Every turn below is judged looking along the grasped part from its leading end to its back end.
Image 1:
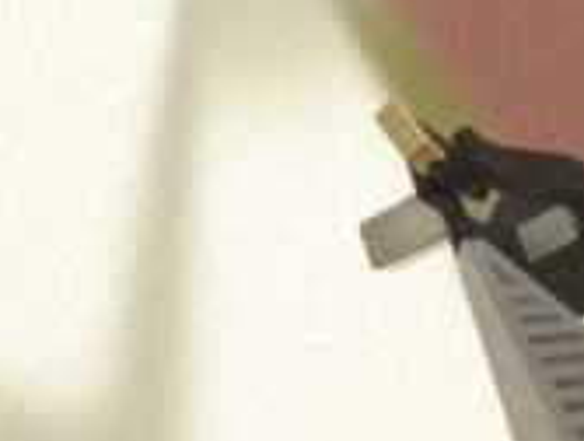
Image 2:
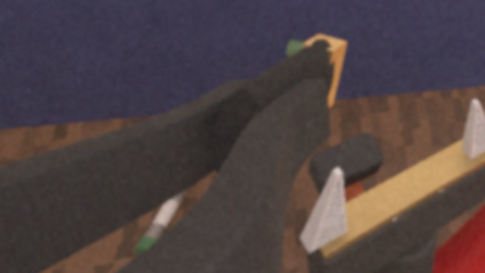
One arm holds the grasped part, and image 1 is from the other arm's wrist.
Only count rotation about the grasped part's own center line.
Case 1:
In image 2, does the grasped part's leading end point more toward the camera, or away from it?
away
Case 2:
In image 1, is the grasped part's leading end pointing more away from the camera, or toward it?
toward
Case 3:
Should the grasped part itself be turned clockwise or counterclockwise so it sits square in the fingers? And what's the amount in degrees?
16 degrees clockwise
